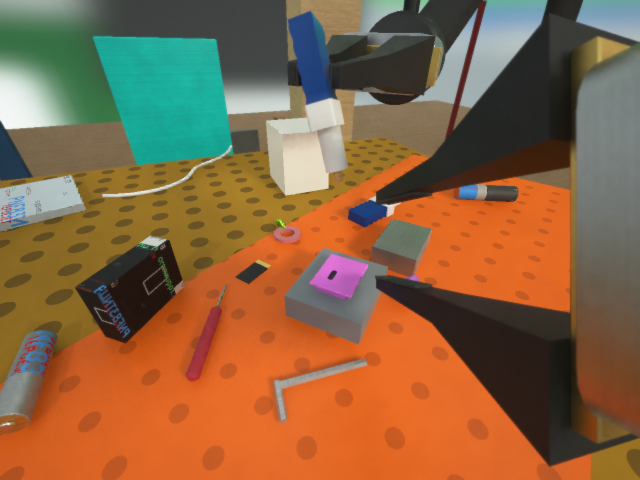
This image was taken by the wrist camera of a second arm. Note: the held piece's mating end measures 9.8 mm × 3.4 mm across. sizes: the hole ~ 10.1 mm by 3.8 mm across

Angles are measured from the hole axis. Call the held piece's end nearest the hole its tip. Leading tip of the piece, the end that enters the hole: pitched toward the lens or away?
Toward the lens
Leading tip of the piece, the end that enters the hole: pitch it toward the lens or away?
Away
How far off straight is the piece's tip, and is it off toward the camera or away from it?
13°, toward the camera
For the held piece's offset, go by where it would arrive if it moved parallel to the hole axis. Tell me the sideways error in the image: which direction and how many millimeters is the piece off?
Right, 1.3 mm
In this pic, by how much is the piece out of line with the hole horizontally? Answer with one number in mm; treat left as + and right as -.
-1.3 mm
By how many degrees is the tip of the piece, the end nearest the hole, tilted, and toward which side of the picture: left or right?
15° to the right
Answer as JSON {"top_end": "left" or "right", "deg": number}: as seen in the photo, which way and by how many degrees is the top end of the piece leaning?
{"top_end": "left", "deg": 15}
